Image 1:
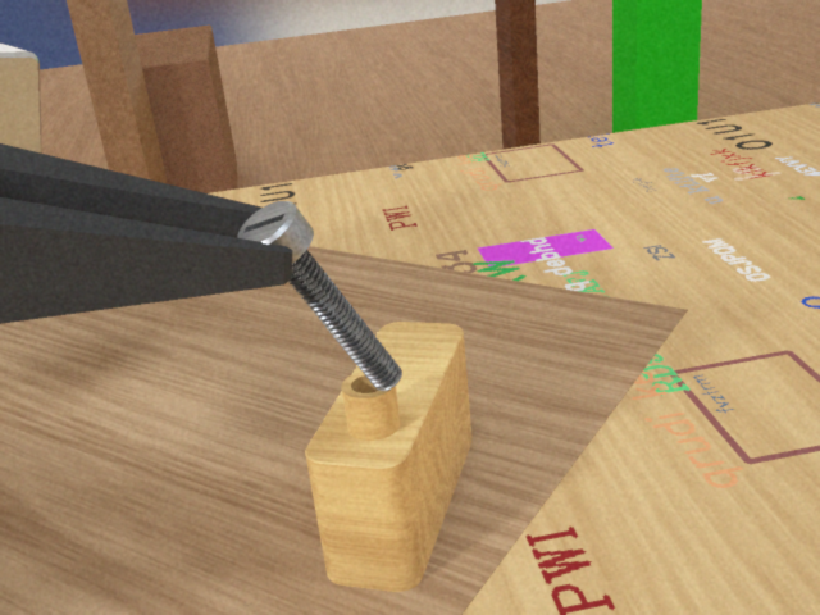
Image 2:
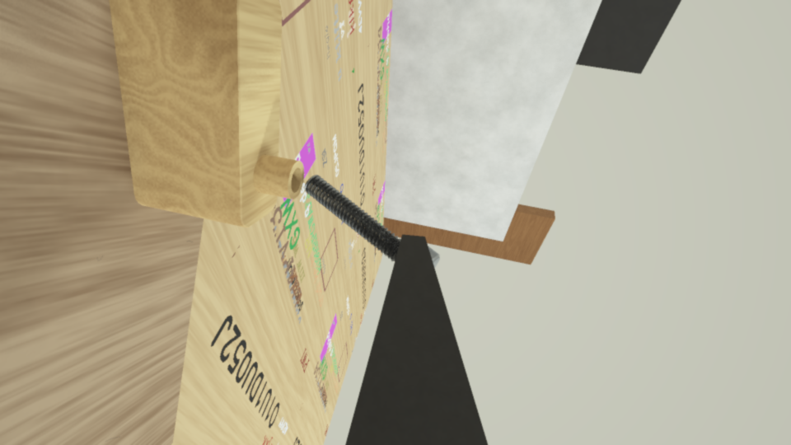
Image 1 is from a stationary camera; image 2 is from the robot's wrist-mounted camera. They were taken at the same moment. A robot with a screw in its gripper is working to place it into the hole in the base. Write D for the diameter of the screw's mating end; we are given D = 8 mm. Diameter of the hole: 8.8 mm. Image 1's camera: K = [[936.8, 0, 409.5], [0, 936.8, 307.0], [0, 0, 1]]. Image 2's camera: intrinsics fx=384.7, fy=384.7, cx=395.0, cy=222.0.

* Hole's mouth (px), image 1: [368, 383]
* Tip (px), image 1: [389, 379]
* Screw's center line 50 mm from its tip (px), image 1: [273, 234]
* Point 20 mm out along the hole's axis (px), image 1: [358, 312]
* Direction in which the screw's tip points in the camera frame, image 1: [0.48, 0.66, 0.58]
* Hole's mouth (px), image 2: [296, 180]
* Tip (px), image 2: [311, 183]
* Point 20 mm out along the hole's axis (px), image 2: [351, 191]
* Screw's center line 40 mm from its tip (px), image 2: [395, 249]
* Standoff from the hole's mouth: 0.31 cm
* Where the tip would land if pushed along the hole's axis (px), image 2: [303, 181]
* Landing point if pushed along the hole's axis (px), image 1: [390, 390]

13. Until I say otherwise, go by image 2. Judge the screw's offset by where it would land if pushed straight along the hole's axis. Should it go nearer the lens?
Yes

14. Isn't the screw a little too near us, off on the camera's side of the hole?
No

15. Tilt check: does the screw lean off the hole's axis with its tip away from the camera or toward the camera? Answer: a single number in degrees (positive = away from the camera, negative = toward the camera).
+12.5

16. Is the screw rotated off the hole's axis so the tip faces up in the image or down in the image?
Up

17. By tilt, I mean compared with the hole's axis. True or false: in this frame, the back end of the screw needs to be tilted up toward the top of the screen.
True

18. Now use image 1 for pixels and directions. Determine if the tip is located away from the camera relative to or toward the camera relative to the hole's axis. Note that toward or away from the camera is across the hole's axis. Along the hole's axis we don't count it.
Toward
